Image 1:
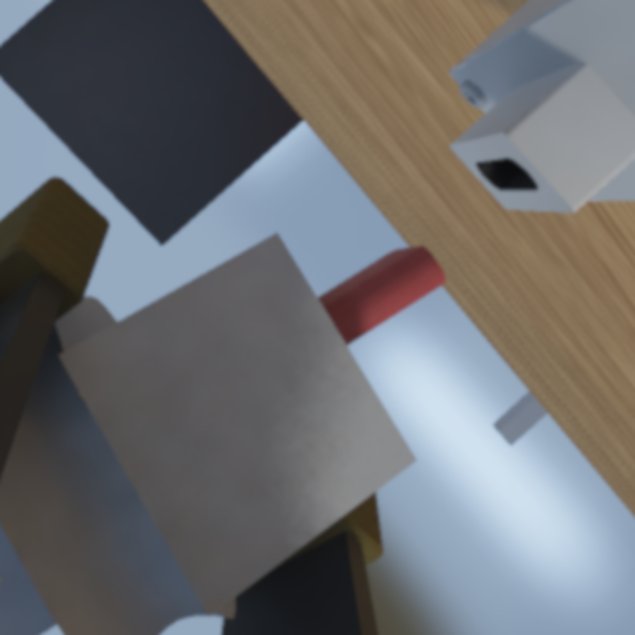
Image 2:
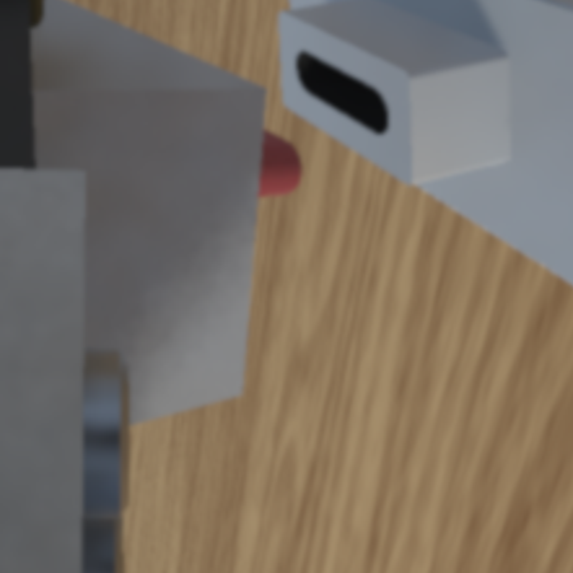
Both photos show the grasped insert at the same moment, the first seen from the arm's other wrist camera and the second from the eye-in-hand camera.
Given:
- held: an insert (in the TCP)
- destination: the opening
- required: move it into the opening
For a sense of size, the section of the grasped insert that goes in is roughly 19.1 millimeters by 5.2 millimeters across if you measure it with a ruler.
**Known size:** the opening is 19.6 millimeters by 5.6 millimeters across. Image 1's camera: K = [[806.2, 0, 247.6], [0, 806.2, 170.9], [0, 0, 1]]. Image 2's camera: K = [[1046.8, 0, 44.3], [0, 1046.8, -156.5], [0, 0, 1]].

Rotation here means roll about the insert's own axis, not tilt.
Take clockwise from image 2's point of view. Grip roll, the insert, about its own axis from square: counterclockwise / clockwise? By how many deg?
Counterclockwise, 23°

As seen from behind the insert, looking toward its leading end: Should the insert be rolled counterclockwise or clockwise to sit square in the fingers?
Clockwise

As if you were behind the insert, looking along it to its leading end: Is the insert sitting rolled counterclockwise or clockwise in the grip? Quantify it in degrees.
Counterclockwise, 23°

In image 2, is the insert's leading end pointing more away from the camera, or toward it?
Away
